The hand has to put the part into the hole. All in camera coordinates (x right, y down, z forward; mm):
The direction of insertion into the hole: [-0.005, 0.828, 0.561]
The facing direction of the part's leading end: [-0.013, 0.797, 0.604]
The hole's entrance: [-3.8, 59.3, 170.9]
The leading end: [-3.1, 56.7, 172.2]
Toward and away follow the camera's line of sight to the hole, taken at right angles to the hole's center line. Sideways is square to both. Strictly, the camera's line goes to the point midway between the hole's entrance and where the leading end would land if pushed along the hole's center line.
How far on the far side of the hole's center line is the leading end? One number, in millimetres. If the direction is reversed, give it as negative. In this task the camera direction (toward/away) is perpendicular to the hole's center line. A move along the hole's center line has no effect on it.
+2.5
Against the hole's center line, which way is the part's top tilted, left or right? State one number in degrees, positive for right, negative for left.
+0.4
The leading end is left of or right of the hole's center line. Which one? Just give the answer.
right
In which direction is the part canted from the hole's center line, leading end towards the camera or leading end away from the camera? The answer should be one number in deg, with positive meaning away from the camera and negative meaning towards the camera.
+3.1
